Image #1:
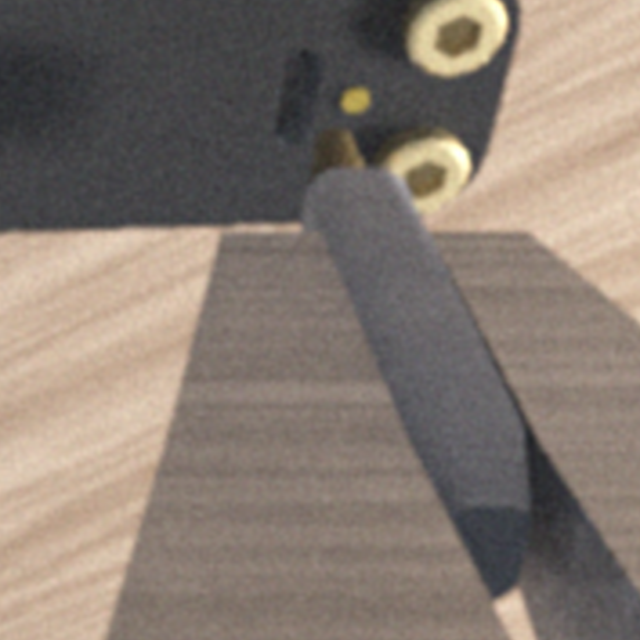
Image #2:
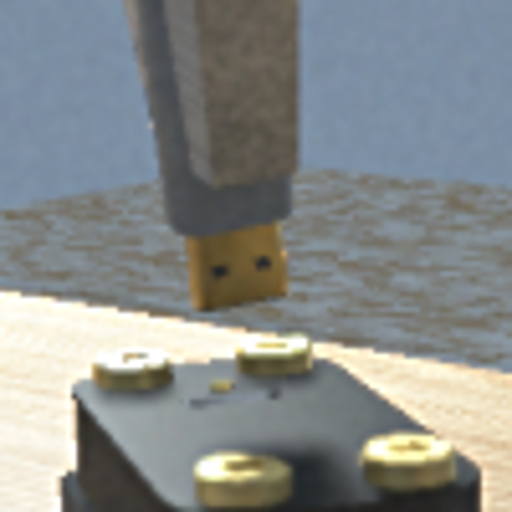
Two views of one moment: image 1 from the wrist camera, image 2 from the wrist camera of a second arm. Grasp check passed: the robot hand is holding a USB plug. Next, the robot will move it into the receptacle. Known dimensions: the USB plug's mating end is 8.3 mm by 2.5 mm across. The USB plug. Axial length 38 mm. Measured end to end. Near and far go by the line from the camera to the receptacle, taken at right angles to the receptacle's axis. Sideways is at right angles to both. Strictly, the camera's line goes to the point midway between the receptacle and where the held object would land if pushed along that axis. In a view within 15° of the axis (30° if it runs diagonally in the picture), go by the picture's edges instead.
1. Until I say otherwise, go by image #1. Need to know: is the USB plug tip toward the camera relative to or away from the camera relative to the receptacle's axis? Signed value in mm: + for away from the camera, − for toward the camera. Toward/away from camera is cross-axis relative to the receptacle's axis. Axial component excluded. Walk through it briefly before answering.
Image #1: leading end at [326, 177], receptacle at [298, 99]
Image #2: leading end at [242, 302], receptacle at [232, 399]
Let g be the gap along the axis, d the offset away from image #1's camera, and s the offset to the right in image #1
s ≈ -0.5 mm
In image #1 it looks 5.8 mm out along the axis: 0.61 g + 0.8 d = 5.8
In image #2 it looks 7.9 mm out along the axis: 0.97 g + 0.15 d + 0.17 s = 7.9
Solving: g = 8.1 mm, d = 1.1 mm
Final answer: 1.1
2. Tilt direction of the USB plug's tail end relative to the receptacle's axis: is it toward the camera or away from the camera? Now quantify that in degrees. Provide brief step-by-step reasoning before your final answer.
If it were straight, the USB plug would be seen about 40° from end-on
It's seen about 33° from end-on
Its tail end leans 40 - 33 = 7° toward the camera, so its leading end points away from the camera
Final answer: Toward, 7 deg
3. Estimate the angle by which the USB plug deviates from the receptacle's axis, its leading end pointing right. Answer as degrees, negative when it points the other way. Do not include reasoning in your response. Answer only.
1
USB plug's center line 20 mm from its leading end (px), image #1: [396, 345]
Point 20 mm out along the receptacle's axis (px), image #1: [378, 271]
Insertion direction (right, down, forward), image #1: [-0.07, -0.59, 0.81]
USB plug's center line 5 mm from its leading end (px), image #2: [234, 244]
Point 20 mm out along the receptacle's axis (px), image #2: [221, 160]
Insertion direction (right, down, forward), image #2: [0.04, 0.98, 0.19]
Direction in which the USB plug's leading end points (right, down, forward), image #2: [0.12, 0.95, 0.29]
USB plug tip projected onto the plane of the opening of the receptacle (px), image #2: [246, 397]
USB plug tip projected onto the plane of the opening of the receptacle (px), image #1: [297, 113]
